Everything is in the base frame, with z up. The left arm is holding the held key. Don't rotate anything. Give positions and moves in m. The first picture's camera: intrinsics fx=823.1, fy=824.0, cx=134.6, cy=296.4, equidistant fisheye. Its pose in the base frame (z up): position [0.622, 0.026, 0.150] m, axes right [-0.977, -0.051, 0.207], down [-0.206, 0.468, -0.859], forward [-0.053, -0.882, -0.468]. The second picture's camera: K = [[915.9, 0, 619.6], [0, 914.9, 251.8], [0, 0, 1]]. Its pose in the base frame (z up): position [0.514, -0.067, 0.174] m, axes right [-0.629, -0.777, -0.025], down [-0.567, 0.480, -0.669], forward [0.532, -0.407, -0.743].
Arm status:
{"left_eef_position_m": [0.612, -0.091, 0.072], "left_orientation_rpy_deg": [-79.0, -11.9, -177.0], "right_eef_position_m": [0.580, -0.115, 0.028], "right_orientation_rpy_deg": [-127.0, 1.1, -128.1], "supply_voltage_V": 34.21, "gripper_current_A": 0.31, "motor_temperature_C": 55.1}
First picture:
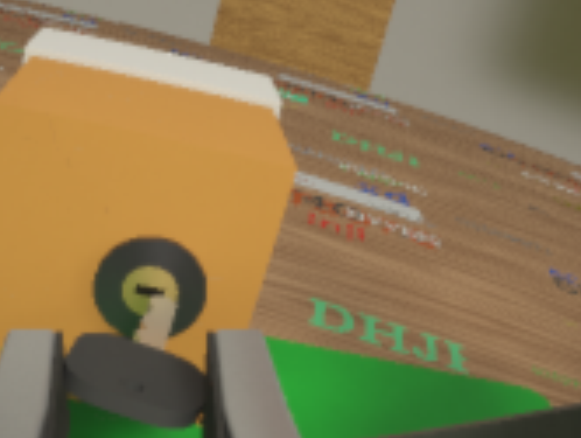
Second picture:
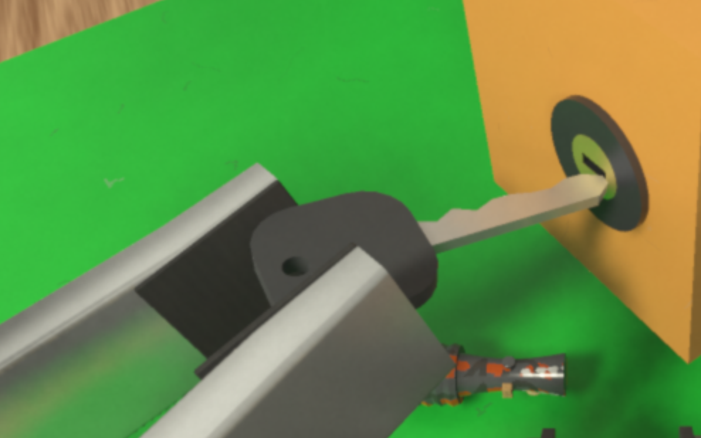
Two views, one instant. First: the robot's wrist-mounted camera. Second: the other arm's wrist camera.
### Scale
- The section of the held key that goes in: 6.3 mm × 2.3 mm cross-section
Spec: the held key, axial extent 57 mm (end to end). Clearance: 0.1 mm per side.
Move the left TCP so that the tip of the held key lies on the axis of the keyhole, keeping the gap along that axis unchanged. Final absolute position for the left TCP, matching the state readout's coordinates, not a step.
[0.615, -0.091, 0.073]
